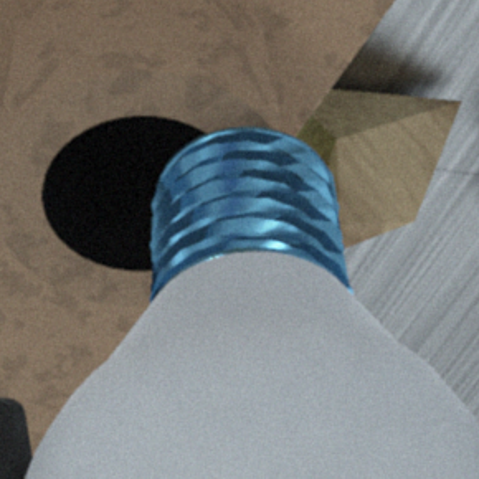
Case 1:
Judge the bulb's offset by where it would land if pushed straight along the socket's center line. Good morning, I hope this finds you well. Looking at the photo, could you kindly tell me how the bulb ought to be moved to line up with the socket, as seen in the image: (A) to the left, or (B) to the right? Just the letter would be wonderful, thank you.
A

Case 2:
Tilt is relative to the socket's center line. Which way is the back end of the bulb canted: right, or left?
It's canted left.

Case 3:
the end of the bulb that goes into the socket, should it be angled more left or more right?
left
